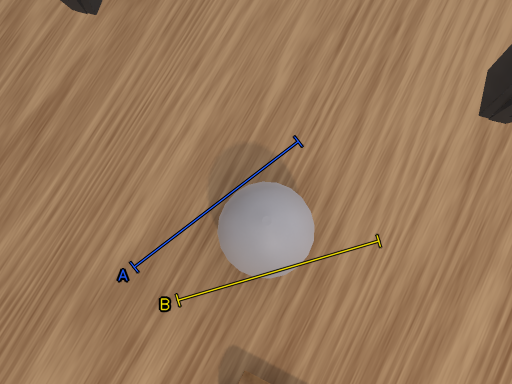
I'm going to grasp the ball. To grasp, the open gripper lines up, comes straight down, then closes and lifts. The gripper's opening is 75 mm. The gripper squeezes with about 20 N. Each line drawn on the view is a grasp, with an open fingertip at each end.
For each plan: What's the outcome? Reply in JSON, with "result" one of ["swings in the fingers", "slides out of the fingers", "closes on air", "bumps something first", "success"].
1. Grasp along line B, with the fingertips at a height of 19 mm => {"result": "slides out of the fingers"}
